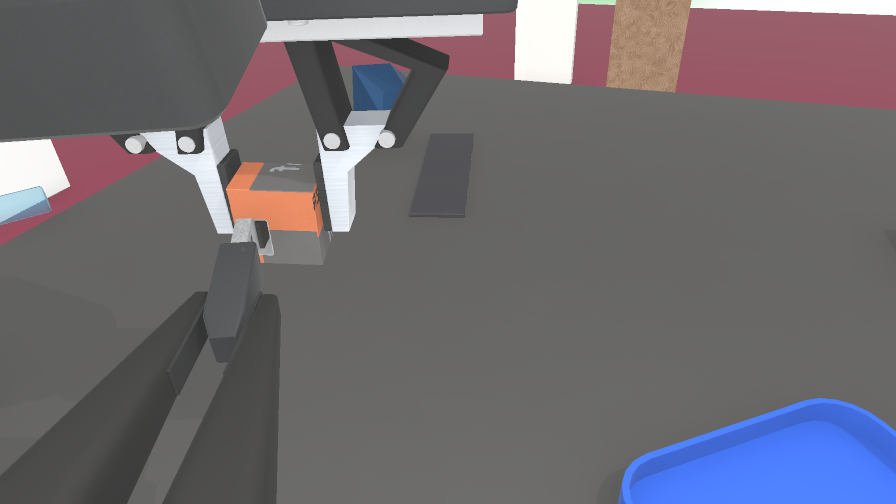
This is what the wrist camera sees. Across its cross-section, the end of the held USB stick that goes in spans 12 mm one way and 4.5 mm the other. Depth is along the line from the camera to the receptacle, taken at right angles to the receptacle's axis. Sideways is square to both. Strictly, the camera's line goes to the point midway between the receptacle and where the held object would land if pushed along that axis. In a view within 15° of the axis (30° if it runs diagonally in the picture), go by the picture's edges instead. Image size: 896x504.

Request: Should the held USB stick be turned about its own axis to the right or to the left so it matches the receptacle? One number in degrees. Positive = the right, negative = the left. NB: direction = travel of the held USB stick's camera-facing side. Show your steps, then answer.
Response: Across its leading end, its midline runs from (239, 234) to (255, 233)
Matched to the receptacle, that would run from (239, 234) to (255, 233)
So it's rolled about 0°
=> 0

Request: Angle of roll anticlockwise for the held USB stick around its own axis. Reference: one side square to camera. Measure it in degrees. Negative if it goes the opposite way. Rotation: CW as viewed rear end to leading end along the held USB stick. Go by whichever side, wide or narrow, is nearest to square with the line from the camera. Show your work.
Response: Across its leading end, its midline runs from (239, 234) to (255, 233)
Square to the camera, that would run from (239, 232) to (255, 235)
So it's rolled about 18° anticlockwise
=> +18

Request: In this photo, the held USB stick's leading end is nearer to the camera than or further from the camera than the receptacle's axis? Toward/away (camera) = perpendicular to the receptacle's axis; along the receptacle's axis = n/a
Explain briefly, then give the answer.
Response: Leading end at (247, 234), receptacle at (261, 237)
Gap along the axis ≈ 3.1 mm
Pushed straight in, it lands at (250, 228)
Its miss has a component of 3.9 px nearer to the camera
Scale that way ≈ 2.57 px/mm
Offset = 3.9 / 2.57 = 1.5 mm
=> nearer

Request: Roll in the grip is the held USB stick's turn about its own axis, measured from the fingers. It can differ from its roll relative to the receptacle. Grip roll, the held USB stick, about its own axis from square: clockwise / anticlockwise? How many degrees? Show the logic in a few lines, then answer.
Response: Across its leading end, its midline runs from (239, 234) to (255, 233)
Square in the fingers, that would run from (239, 234) to (255, 233)
So it's rolled about 0°
=> 0°

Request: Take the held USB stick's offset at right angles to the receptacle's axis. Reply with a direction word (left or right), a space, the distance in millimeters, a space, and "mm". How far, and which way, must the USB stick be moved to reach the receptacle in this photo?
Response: right 4.0 mm

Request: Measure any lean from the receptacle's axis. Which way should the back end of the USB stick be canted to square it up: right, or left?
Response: It should be canted left.

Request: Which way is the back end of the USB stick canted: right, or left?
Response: It's canted right.
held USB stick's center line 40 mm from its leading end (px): (228, 336)
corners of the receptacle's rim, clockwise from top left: (249, 219), (266, 220), (273, 254), (256, 253)
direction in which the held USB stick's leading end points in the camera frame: [-0.14, -0.64, 0.75]
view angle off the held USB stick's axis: 39°
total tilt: 11°
